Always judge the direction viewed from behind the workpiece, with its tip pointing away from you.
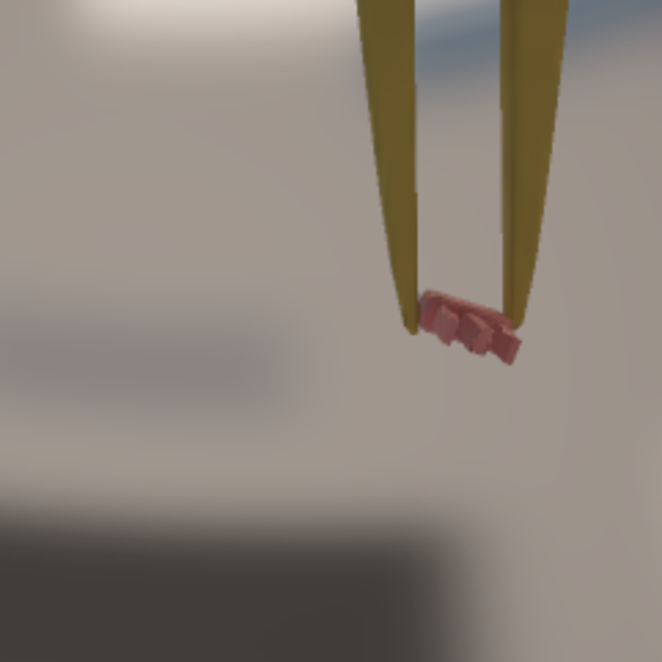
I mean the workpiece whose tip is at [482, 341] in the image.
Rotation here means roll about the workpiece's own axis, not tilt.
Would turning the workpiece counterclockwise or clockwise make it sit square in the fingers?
clockwise
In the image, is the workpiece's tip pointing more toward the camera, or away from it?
toward
